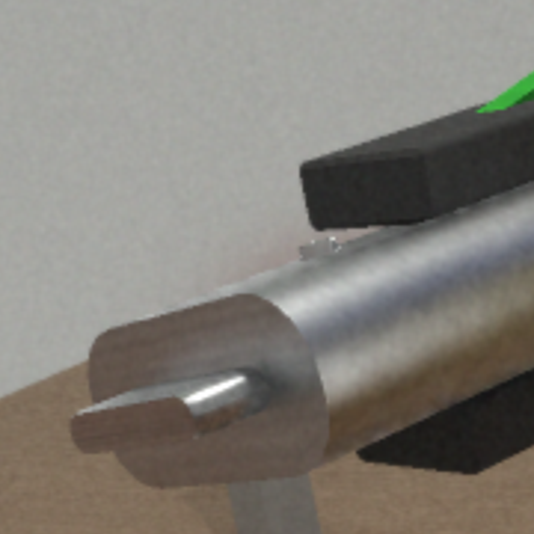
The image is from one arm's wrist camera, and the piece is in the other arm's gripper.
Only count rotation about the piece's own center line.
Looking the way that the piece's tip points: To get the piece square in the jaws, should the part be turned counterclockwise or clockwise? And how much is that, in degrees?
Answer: 9 degrees counterclockwise
